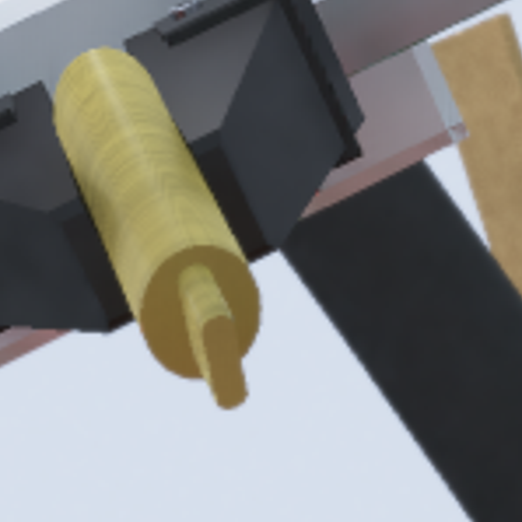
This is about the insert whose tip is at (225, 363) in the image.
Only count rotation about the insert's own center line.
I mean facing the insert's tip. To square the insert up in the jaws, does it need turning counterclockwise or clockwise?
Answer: counterclockwise
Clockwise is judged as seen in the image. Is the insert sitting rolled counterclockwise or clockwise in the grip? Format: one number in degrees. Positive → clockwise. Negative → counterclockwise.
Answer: 11
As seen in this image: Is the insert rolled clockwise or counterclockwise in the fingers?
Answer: clockwise
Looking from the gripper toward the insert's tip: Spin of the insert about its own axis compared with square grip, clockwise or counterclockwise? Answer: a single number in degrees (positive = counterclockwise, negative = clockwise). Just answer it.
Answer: 11
